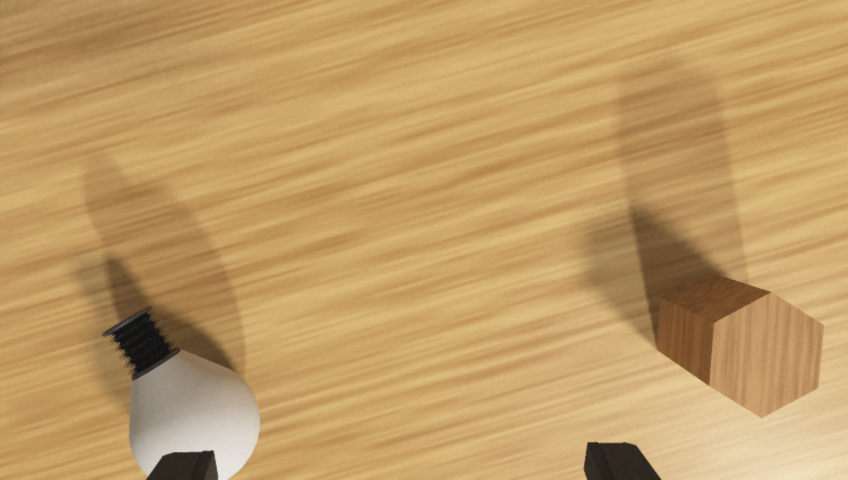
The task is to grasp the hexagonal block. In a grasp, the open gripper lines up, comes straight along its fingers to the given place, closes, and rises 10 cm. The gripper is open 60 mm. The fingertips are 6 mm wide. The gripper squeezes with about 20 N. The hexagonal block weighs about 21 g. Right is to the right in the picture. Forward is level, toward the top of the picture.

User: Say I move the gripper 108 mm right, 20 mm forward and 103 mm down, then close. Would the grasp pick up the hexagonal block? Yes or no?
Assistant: No

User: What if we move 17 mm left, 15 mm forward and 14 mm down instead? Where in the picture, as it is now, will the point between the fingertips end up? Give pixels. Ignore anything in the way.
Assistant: (307, 348)

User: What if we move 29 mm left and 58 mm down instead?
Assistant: (283, 361)

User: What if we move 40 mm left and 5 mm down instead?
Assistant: (166, 450)

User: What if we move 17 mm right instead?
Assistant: (505, 456)

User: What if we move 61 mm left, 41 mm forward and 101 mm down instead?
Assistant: (200, 192)

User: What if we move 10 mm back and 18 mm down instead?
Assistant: (402, 468)
